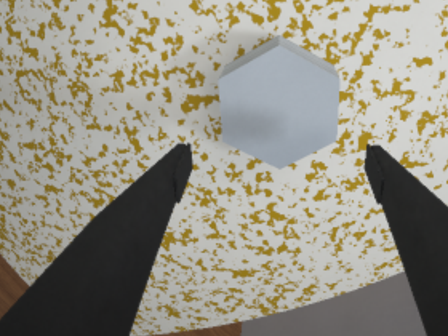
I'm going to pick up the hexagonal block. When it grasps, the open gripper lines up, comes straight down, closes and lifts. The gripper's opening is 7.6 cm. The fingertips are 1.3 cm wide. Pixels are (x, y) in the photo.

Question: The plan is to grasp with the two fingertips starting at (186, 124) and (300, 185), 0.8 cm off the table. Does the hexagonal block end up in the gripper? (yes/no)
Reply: no
